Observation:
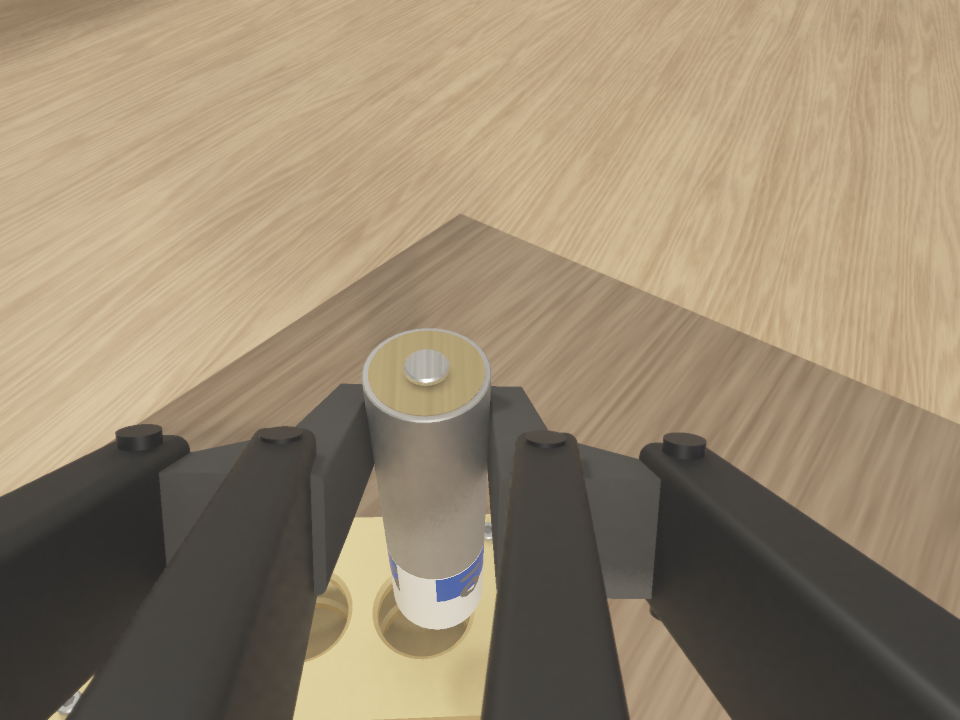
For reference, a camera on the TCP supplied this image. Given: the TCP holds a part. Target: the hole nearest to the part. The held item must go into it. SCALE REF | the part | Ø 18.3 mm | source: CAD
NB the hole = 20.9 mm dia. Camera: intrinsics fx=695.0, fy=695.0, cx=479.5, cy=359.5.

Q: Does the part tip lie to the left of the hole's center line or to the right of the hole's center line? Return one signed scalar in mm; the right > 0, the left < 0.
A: +3.3

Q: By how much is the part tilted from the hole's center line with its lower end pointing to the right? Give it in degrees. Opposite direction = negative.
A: +1

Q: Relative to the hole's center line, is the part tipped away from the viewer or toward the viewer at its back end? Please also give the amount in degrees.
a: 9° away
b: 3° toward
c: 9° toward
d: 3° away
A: b

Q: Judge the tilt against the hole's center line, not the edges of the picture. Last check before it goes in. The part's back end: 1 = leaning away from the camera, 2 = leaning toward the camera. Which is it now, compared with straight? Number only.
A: 2

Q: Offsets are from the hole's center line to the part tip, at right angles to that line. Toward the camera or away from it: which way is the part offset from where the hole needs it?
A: Toward

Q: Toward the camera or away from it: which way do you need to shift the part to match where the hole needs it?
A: Away
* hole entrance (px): (423, 608)
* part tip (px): (438, 586)
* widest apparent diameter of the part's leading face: 88 px
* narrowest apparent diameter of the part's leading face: 82 px
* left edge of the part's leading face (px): (394, 590)
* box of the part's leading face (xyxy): [394, 547, 482, 630]
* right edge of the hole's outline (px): (470, 604)
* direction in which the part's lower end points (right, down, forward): [-0.02, 0.70, 0.71]
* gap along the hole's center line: 14.6 mm
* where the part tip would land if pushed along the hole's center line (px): (439, 620)
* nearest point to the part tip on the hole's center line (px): (421, 574)
